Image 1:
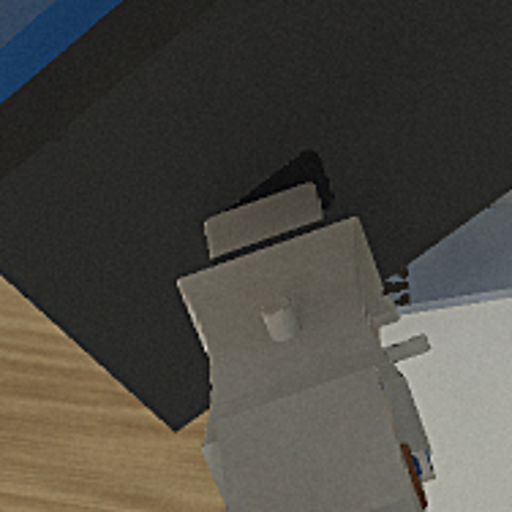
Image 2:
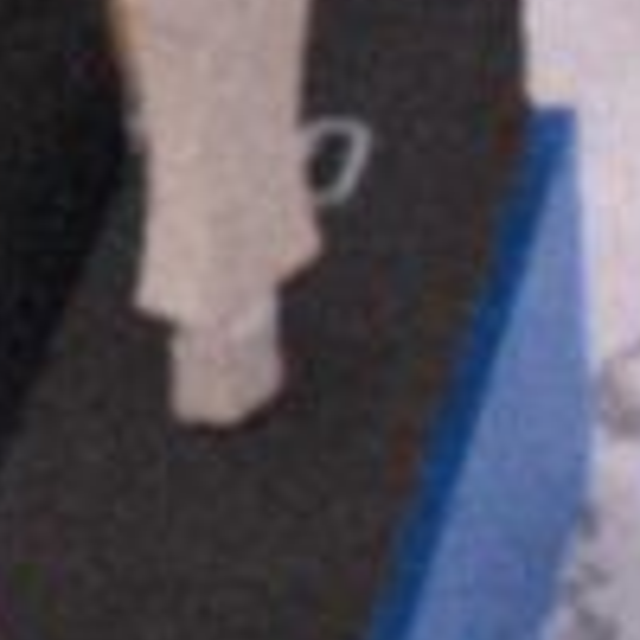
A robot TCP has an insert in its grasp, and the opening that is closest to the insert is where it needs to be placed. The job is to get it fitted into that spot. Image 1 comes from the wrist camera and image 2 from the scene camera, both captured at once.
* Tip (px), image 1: (266, 222)
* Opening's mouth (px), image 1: (283, 205)
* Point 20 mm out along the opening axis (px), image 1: (283, 364)
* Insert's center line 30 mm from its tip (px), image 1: (316, 444)
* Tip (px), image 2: (233, 398)
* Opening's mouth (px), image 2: (239, 393)
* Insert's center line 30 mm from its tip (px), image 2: (220, 6)
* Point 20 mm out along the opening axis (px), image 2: (219, 154)
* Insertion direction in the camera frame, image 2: [-0.03, 0.84, 0.55]
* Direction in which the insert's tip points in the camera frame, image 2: [-0.05, 0.90, 0.44]
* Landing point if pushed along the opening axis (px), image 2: (234, 406)
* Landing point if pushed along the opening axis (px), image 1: (266, 217)
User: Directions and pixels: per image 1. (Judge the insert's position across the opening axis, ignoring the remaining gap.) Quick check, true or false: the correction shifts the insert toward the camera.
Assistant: True
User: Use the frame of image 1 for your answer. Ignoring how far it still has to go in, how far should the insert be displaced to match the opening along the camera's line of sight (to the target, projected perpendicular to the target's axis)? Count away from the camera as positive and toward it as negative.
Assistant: -1.0 mm
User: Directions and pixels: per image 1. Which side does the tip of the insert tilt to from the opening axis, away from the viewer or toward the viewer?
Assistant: Away
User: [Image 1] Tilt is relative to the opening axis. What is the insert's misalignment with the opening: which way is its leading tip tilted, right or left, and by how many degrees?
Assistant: Left, 6 degrees
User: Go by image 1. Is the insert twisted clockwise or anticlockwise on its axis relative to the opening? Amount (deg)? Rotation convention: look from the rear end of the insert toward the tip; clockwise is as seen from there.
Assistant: Clockwise, 22°
